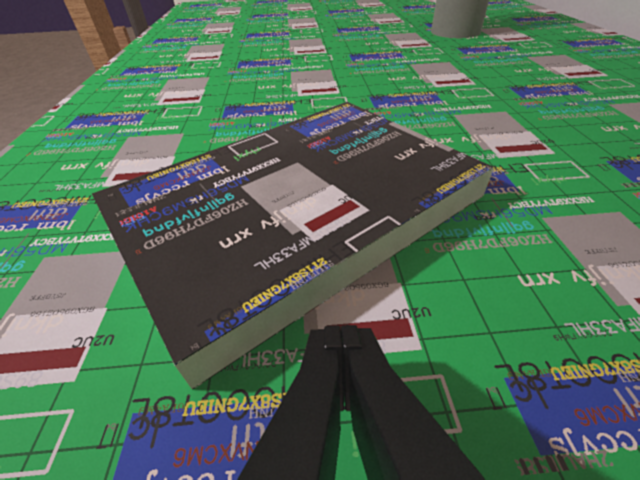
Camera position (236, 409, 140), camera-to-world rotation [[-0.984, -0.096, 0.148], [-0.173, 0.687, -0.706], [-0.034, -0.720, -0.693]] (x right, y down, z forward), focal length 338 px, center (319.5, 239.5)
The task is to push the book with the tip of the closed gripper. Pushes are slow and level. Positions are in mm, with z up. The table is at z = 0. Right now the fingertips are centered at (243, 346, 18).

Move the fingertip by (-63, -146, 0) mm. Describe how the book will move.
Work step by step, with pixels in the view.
The push goes from (341, 354) to (463, 164).
In the view, it goes mostly up.
The center of mass is at (297, 194). Projected to the push's height, it's at (296, 186).
The push's line passes right of the center of mass.
Pushing up, right of the center of mass, turns it counterclockwise.
Answer: It slides, and turns counterclockwise by about 10° (seen from above).

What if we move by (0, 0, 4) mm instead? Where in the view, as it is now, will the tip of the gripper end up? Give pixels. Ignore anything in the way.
(341, 350)

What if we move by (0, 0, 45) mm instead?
(342, 279)

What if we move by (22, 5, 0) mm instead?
(282, 358)

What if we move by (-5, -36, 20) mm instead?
(363, 253)

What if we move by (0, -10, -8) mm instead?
(344, 342)
